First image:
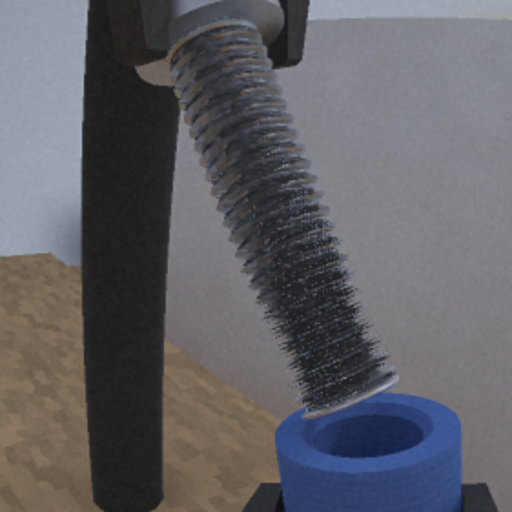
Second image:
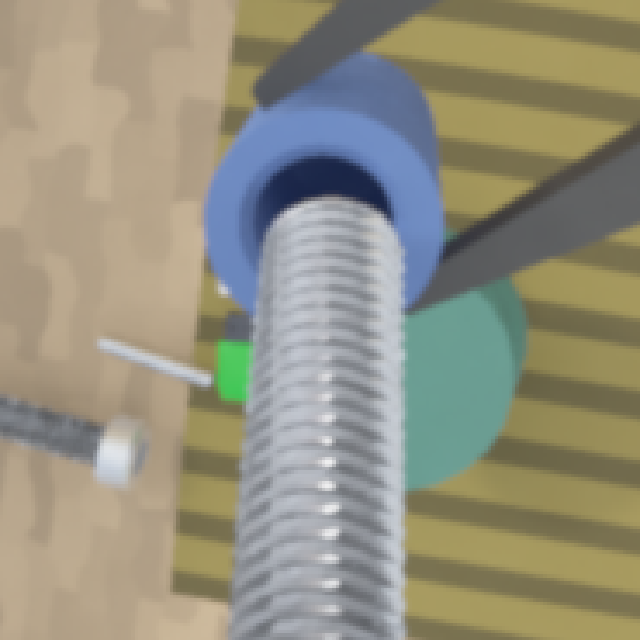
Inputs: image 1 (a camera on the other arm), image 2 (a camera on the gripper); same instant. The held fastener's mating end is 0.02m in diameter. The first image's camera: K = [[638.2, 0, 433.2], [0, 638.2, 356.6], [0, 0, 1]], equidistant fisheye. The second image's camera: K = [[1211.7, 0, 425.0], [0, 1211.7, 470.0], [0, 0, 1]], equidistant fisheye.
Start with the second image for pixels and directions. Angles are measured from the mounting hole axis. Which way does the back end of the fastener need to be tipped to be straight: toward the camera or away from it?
The back end needs to be tipped toward the camera.

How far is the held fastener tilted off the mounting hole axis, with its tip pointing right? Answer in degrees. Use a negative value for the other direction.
-6

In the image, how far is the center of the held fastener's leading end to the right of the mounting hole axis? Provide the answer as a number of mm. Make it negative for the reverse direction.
2.1

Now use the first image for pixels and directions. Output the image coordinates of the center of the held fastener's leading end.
(352, 400)

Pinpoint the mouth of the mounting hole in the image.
(367, 427)

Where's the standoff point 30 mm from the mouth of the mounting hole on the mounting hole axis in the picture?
(356, 269)

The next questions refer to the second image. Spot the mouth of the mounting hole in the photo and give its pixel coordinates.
(322, 227)

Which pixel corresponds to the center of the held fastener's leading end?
(332, 249)

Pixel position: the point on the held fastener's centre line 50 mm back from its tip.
(319, 540)

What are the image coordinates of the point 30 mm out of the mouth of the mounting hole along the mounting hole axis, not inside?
(305, 296)

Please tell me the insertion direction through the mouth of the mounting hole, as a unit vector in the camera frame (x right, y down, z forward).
[-0.01, -0.47, 0.88]

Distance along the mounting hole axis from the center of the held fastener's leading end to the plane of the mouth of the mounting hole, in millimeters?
5.8 mm

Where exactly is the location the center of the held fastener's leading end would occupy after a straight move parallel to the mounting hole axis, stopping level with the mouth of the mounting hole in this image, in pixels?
(335, 237)

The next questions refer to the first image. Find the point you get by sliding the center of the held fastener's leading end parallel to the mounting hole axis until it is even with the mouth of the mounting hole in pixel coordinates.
(355, 429)
